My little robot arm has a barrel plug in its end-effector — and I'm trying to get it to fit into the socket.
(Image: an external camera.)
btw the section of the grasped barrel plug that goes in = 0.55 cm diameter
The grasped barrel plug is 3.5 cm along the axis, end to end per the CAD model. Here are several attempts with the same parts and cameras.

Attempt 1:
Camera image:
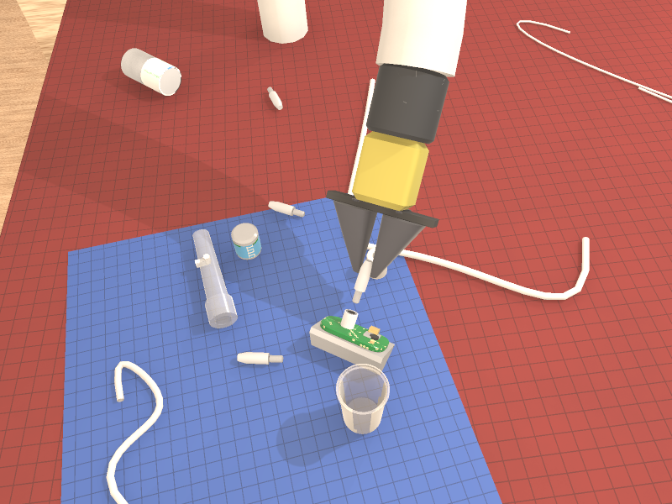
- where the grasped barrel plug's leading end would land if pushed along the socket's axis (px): [351, 313]
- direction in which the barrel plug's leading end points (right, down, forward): [-0.29, 0.92, 0.27]

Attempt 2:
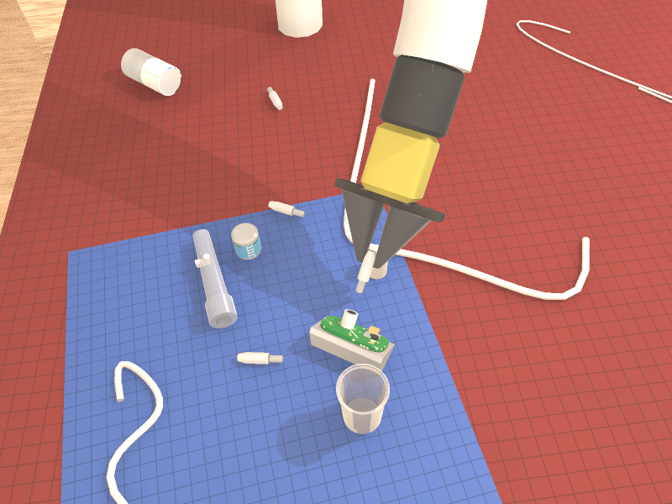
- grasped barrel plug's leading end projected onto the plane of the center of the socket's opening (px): [352, 311]
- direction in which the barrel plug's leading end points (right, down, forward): [-0.29, 0.91, 0.30]

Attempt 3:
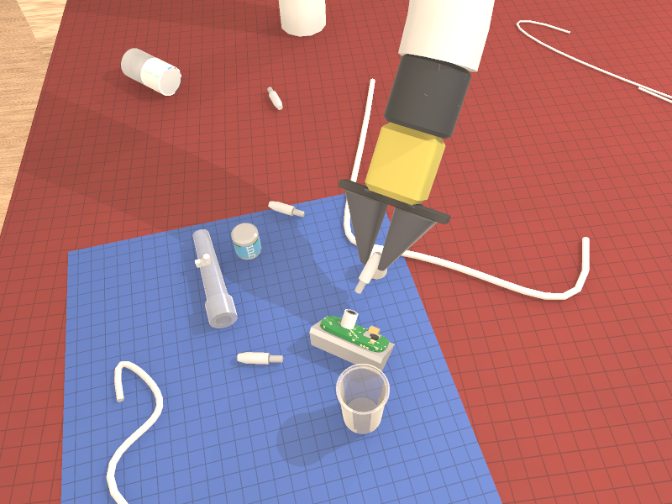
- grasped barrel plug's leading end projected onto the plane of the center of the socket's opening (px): [350, 313]
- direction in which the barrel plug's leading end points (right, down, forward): [-0.44, 0.85, 0.29]

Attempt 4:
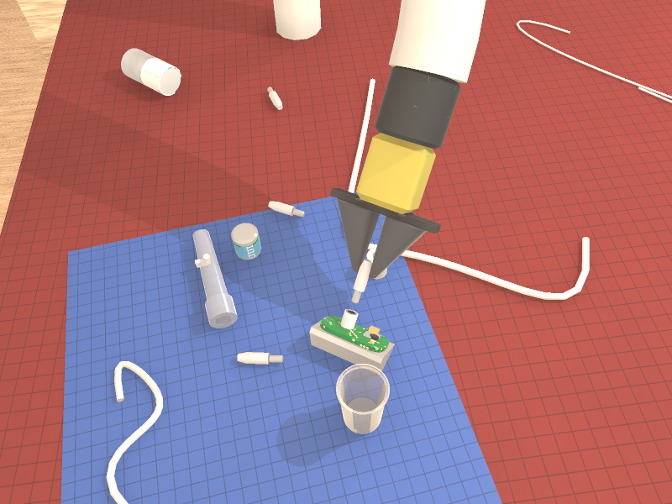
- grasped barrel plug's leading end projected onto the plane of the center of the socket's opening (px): [351, 312]
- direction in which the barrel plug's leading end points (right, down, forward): [-0.28, 0.93, 0.24]

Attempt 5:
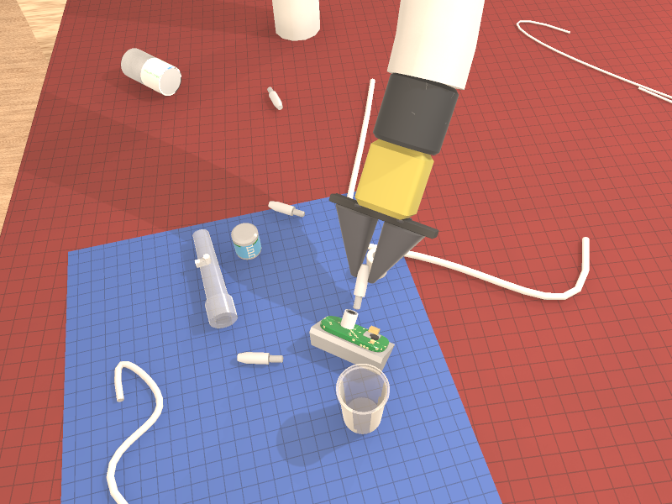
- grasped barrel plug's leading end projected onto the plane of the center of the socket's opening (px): [354, 313]
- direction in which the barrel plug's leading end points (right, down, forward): [-0.19, 0.97, 0.11]

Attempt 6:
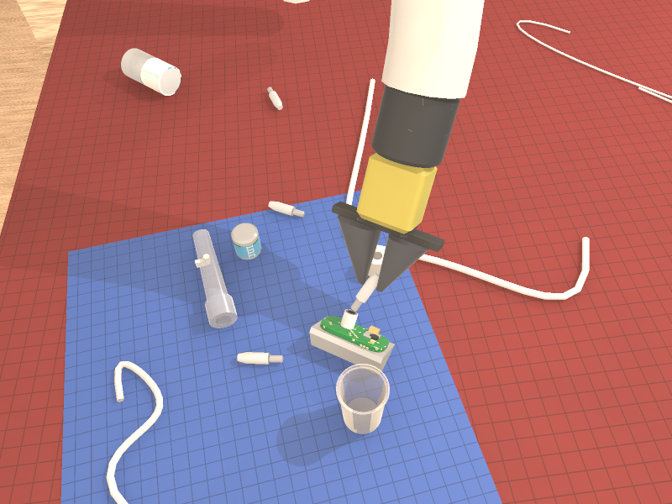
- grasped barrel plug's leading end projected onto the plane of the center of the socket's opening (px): [352, 311]
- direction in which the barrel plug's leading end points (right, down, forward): [-0.52, 0.79, 0.32]

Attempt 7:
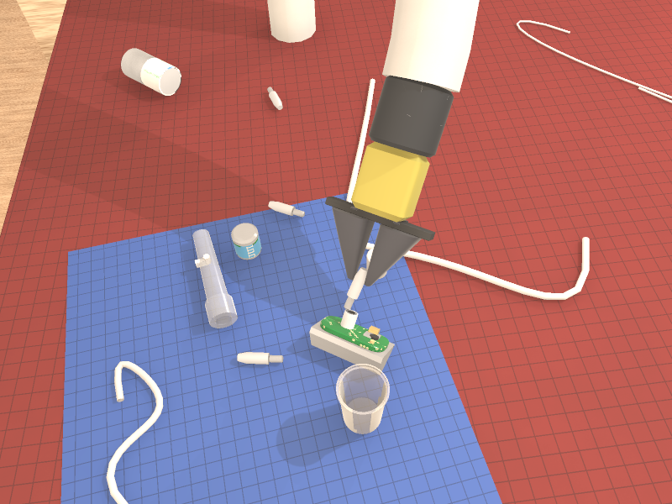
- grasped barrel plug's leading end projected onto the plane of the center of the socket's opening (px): [346, 310]
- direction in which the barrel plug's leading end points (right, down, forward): [-0.38, 0.88, 0.28]

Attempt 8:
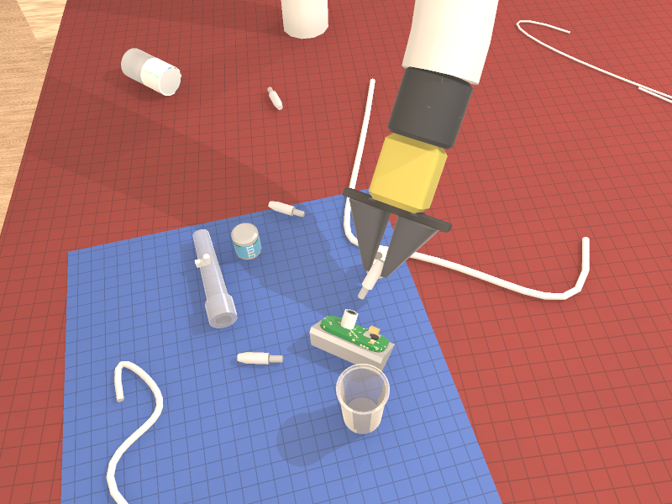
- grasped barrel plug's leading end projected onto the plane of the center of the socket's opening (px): [356, 310]
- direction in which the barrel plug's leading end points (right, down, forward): [-0.45, 0.84, 0.31]
